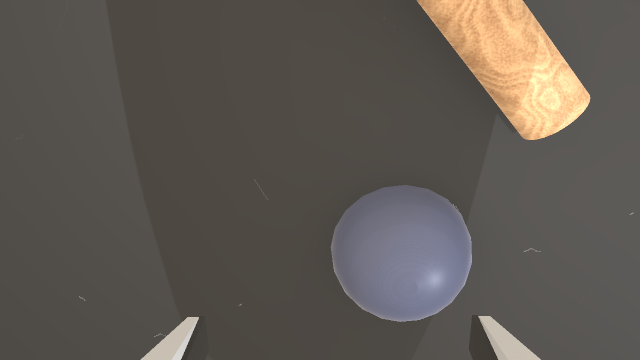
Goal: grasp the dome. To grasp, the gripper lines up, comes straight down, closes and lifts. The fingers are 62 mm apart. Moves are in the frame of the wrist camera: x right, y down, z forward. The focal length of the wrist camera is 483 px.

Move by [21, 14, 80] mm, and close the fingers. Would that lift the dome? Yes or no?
No

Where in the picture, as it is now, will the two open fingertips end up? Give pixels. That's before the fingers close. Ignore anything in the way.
[304, 305] and [459, 304]

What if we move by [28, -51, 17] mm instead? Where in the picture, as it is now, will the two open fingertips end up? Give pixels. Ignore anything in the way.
[324, 126] and [554, 122]

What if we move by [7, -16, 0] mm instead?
[236, 264] and [499, 262]

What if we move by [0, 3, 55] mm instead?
[243, 292] and [421, 291]
